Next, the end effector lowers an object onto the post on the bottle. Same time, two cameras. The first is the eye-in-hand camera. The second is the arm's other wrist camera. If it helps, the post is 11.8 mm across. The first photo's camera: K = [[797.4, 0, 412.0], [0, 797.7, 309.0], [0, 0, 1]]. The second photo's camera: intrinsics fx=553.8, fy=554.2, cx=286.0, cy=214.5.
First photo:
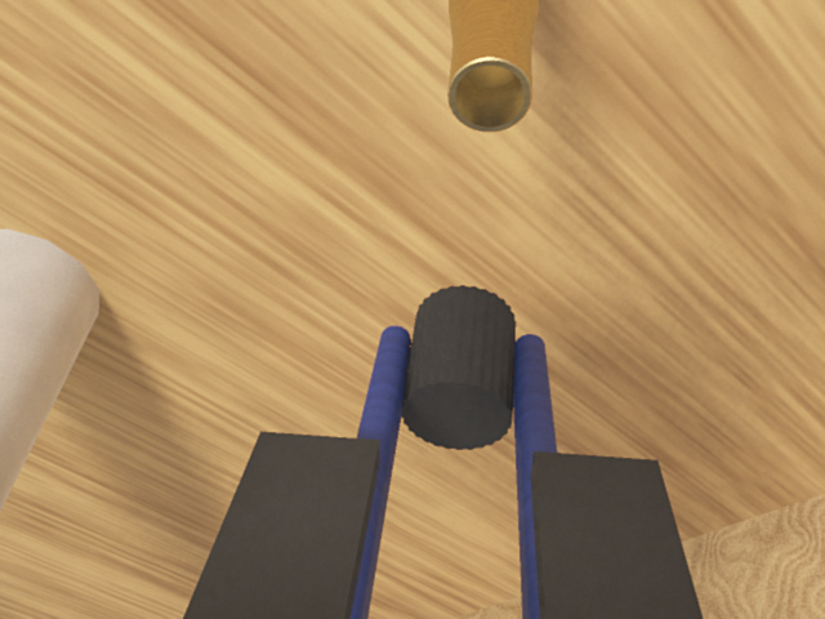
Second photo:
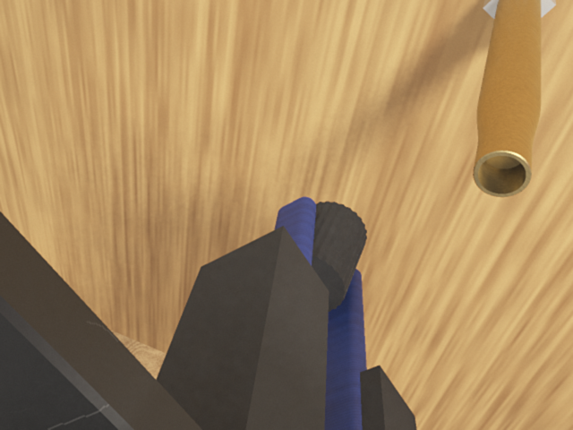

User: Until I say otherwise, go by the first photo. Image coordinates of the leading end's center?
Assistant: [465, 321]
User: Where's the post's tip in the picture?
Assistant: [489, 97]
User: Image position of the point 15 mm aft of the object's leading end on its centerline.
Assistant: [458, 389]
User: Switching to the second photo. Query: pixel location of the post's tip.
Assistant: [501, 175]
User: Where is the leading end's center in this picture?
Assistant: [333, 230]
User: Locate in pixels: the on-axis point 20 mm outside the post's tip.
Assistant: [495, 231]
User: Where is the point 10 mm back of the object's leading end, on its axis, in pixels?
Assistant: [321, 254]
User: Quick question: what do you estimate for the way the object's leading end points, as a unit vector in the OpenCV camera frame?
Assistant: [0.34, -0.56, 0.76]
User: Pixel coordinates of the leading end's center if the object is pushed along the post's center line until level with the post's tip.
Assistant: [338, 219]
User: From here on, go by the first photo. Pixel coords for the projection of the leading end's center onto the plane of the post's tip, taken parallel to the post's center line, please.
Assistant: [466, 303]
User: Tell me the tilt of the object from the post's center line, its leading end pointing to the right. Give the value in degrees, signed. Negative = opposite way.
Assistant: 2
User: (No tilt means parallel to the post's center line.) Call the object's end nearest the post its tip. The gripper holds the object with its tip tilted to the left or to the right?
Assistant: The tip is tilted to the right.
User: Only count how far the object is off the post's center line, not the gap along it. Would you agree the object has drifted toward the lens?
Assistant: No
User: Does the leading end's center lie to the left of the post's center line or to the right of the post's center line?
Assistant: left
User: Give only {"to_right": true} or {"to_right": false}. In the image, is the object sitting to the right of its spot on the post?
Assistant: {"to_right": false}
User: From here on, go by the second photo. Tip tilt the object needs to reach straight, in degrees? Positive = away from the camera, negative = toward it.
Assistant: -2°
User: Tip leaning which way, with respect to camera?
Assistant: Away from the camera.
